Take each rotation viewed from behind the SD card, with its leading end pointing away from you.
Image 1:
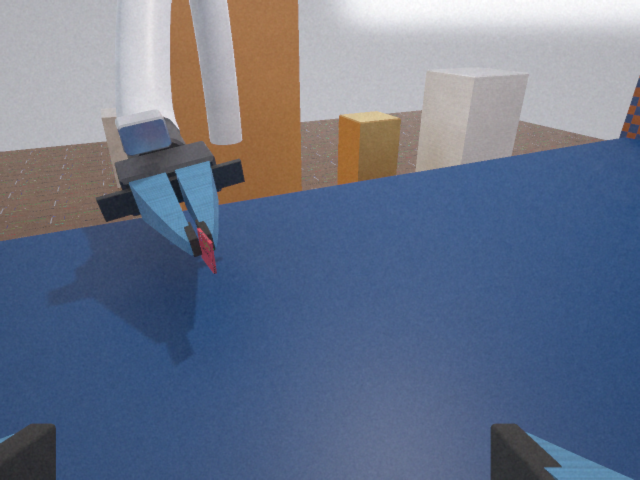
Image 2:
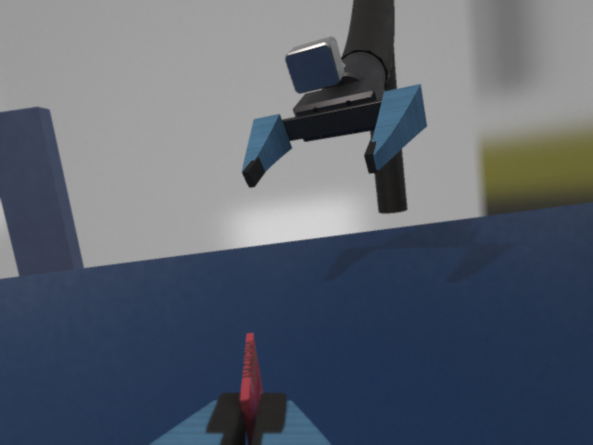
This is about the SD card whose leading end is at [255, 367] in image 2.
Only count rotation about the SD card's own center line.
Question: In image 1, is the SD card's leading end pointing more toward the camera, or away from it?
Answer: toward
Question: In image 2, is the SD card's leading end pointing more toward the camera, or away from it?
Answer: away
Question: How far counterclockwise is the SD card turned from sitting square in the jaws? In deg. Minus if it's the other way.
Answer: 7.4
